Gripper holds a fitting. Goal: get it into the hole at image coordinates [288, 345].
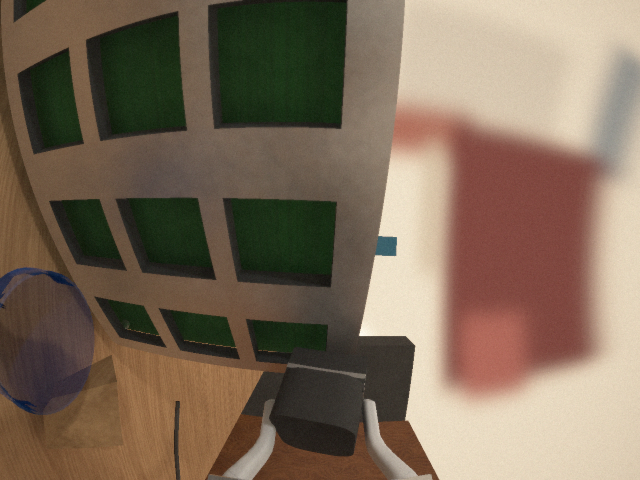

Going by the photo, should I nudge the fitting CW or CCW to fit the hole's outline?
Nudge it 5.9° CW.
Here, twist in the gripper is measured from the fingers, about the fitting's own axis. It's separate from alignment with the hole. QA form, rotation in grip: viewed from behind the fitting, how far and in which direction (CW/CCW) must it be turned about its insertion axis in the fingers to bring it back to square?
4.2° CW
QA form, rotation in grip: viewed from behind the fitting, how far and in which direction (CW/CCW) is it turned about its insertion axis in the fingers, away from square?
4.2° CCW
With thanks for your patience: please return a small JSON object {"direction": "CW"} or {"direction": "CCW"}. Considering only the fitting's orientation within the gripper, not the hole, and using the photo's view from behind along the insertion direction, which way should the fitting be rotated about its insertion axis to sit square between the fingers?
{"direction": "CW"}
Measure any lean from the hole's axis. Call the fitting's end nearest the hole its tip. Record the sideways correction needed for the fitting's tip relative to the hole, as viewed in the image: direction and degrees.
Left, 10.8°
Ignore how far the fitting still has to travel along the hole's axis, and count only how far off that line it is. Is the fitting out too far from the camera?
Yes
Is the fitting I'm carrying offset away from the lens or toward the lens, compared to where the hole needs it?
It's offset away from the lens.
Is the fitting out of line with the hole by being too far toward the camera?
No
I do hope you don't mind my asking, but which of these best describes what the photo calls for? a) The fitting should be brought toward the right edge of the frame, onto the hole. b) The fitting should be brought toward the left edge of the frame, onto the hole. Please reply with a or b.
b
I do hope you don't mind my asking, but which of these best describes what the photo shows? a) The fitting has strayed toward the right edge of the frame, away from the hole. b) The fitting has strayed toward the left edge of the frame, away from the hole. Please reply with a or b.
a
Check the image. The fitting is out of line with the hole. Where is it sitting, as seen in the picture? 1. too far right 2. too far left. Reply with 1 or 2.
1
